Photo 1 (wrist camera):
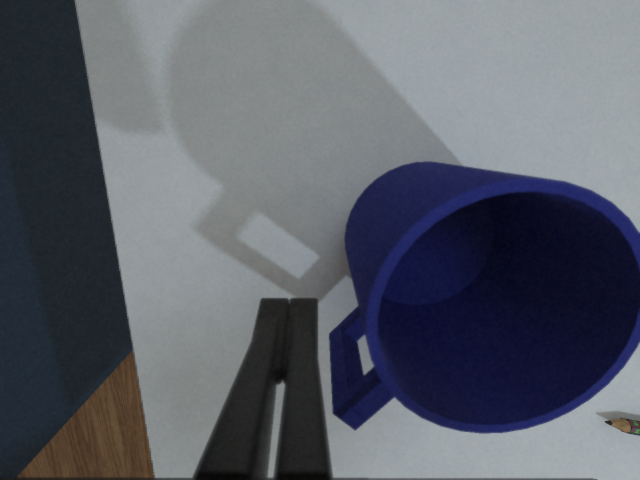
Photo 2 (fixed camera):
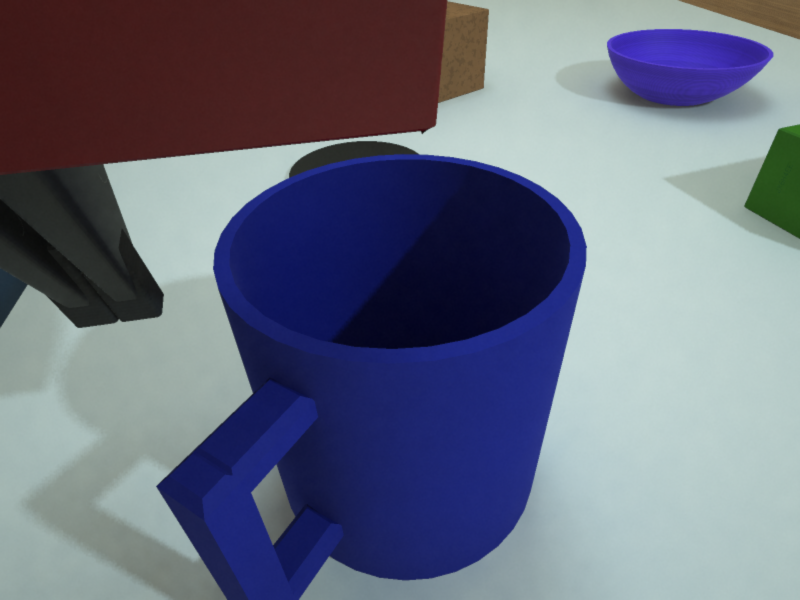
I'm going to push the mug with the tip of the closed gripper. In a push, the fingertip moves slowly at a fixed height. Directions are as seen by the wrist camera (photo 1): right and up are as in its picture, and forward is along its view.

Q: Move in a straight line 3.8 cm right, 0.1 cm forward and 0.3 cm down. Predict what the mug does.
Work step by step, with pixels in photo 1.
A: The push goes from (289, 305) to (401, 313).
In photo 1, it goes mostly right.
The center of mass is at (434, 270). Projected to the push's height, it's at (474, 314).
The push's line passes through the center of mass.
Pushing right, through the center of mass, slides it with almost no turn.
Answer: It slides along with almost no turn.
